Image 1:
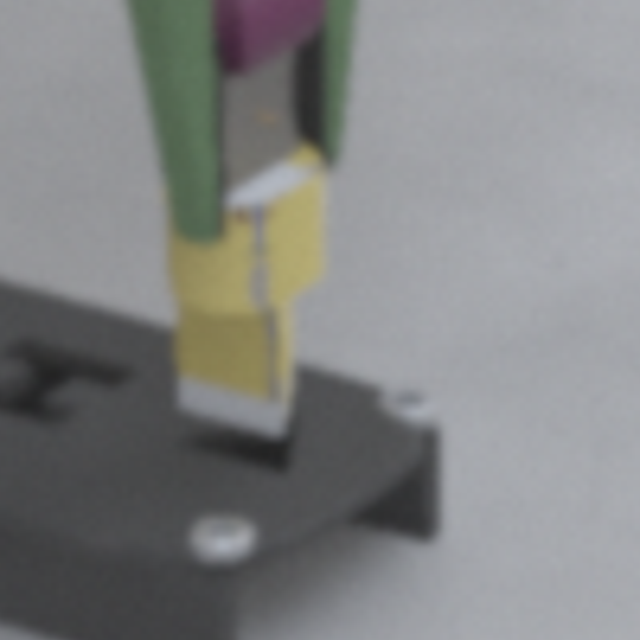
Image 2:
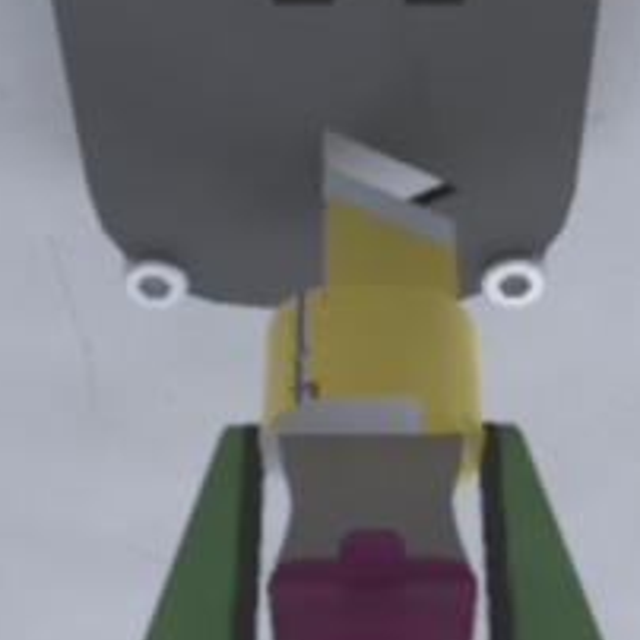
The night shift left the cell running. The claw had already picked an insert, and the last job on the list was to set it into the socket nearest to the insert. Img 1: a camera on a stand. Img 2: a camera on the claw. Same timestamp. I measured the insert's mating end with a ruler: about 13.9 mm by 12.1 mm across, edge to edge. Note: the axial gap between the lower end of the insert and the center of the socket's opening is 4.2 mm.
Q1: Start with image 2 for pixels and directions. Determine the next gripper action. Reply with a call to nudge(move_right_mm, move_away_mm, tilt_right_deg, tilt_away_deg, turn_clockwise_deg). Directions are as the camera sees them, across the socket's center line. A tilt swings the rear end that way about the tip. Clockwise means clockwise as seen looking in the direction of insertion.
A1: nudge(0.0, 0.0, 0, 0, 0)
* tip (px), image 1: x=251, y=409
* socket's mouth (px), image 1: x=253, y=443
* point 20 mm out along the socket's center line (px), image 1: x=247, y=280
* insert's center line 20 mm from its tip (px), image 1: x=245, y=246
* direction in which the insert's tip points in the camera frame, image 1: [-0.03, 0.85, 0.52]
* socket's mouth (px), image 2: x=370, y=190
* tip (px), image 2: x=370, y=219
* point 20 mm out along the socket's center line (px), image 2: x=371, y=339
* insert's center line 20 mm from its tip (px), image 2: x=371, y=373
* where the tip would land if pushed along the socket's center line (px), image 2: x=370, y=190
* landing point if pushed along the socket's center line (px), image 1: x=253, y=443
